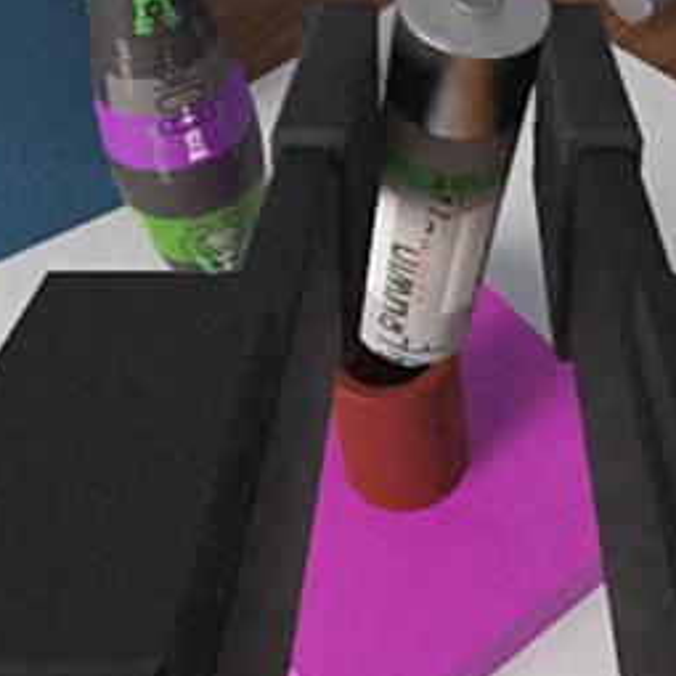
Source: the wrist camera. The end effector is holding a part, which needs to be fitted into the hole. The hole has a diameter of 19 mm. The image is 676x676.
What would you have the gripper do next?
Swing the part's upper end 11° left and 8° away from the camera, pivoting on its tip. Move the part 4.7 mm left and 23.9 mm away from the camera. Then guide it straight in.
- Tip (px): (412, 314)
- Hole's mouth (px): (388, 342)
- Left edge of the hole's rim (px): (338, 351)
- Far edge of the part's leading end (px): (405, 265)
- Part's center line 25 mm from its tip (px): (432, 213)
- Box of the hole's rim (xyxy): [338, 303, 438, 384]
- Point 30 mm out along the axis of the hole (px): (370, 232)
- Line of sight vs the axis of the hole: 39°
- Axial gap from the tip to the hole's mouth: 35.6 mm
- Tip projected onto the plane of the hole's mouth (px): (431, 446)
